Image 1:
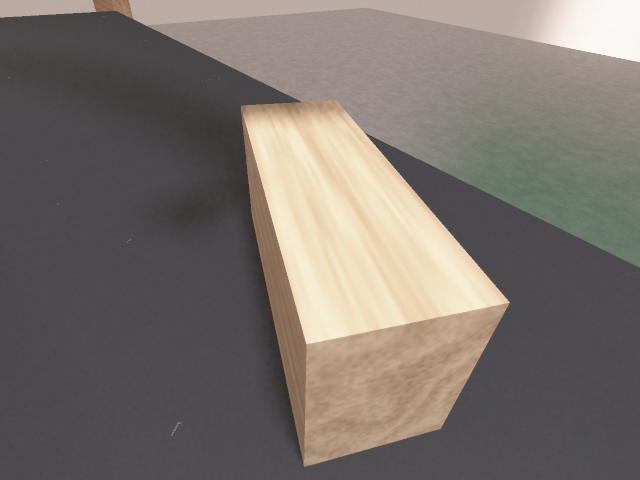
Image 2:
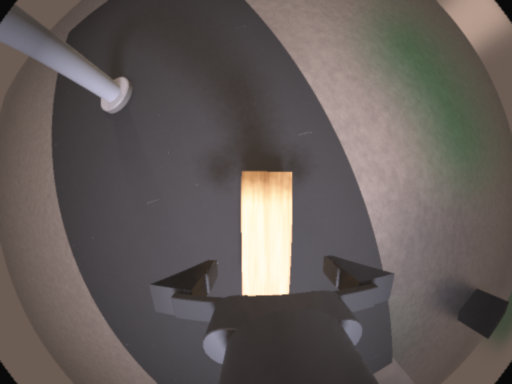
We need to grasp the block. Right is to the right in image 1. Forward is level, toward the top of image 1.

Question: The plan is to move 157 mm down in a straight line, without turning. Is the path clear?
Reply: No
